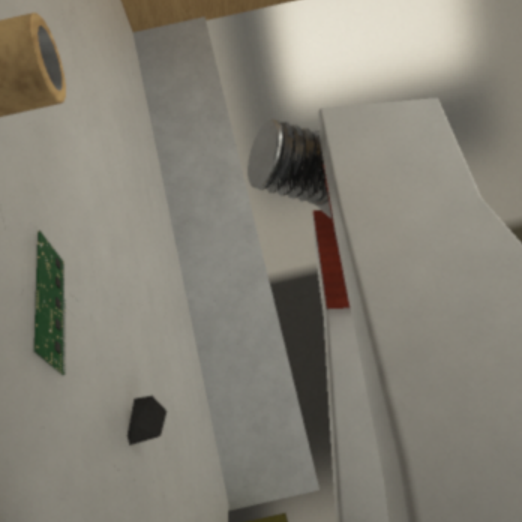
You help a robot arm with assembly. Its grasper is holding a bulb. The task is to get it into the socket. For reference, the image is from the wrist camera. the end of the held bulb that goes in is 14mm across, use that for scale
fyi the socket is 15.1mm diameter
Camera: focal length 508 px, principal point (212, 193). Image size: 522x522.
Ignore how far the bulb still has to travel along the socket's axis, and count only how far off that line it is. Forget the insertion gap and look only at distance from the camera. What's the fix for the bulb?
Move it away from the camera.
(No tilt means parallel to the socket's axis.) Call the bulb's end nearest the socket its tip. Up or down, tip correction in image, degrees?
Down 28.4°
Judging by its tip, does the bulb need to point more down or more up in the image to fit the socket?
down
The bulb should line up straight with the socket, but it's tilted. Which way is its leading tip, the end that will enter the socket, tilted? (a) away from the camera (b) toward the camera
b
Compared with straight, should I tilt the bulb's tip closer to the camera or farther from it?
Farther from the camera.
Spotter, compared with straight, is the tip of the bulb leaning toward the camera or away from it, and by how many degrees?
Toward the camera, 12.0°
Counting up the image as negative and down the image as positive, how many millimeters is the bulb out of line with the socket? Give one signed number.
+28.2 mm
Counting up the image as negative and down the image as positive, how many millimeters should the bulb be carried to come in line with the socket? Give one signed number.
-28.2 mm
